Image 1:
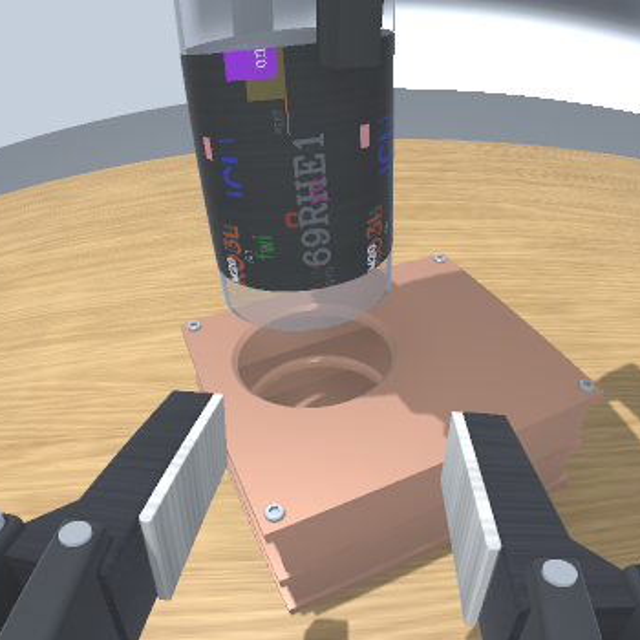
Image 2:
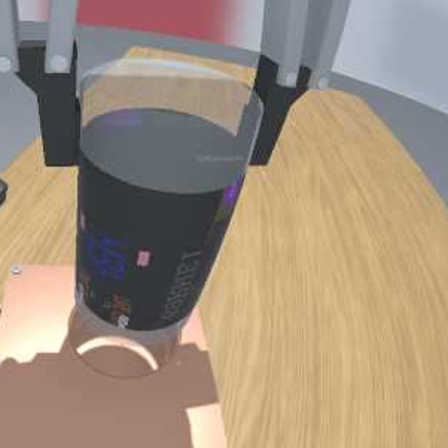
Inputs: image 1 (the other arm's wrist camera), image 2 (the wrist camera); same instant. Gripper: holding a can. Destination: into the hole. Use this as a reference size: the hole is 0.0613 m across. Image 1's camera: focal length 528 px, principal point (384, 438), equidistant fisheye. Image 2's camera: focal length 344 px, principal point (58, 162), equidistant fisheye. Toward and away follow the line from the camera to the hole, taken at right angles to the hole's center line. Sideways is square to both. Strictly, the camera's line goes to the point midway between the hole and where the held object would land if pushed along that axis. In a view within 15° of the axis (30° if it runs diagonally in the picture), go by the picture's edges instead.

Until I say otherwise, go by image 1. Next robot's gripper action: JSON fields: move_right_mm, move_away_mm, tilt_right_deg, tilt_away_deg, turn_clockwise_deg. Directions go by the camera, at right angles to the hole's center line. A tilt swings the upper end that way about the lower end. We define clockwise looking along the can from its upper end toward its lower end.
{"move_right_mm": 0.2, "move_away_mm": -0.1, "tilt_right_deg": 1, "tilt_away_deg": 1, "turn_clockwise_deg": 0}
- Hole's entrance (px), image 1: (313, 349)
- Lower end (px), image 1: (307, 284)
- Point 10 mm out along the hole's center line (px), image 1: (312, 328)
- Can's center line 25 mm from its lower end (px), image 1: (301, 221)
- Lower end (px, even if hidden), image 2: (134, 296)
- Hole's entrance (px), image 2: (125, 326)
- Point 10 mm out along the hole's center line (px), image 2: (128, 317)
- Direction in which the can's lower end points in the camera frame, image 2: [0.01, 0.85, 0.52]
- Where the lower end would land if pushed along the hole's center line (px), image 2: (125, 326)
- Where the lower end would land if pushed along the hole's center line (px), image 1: (313, 349)
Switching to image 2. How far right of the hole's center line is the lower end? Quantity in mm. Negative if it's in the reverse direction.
0.1
